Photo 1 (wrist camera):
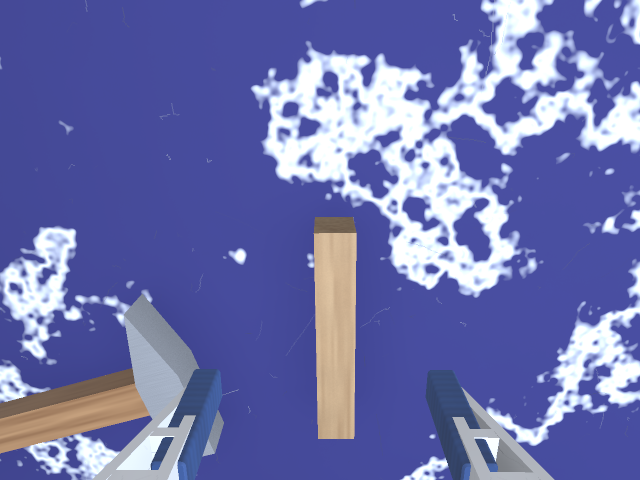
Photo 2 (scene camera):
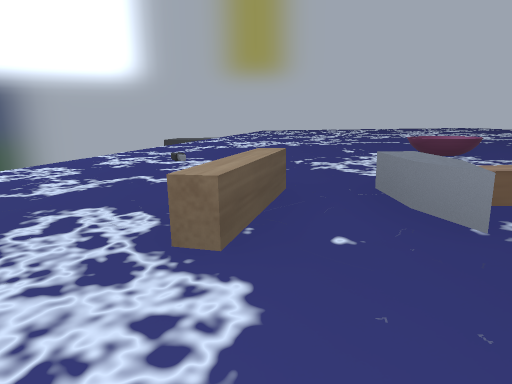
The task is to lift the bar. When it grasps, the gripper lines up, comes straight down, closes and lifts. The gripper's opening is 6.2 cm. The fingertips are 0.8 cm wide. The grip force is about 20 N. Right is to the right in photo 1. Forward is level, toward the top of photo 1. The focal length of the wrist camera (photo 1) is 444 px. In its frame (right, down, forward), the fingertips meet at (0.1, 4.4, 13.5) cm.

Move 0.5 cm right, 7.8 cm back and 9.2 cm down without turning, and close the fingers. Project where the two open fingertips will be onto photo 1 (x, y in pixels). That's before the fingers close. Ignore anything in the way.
(277, 397) and (389, 398)

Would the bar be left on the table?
Yes.
